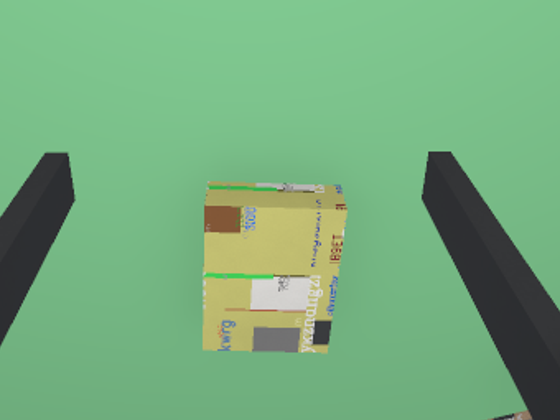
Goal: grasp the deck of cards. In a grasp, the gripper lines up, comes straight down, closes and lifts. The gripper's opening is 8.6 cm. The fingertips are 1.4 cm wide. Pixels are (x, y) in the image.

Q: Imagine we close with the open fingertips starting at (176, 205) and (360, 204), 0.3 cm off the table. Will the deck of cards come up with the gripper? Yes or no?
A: Yes
